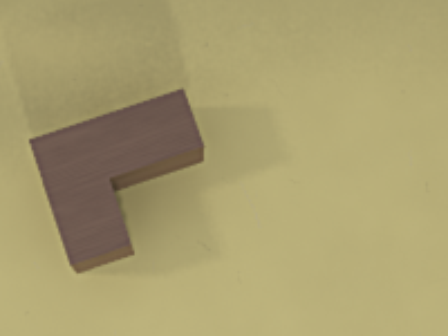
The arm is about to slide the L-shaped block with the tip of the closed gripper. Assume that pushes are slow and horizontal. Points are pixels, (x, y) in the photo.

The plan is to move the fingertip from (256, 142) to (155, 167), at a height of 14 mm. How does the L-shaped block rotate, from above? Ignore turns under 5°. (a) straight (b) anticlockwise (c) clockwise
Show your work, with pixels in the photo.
In the photo, it goes mostly left.
The center of mass is at (110, 173).
The push's line passes through the center of mass.
Pushing left, through the center of mass, slides it with almost no turn.
Answer: a
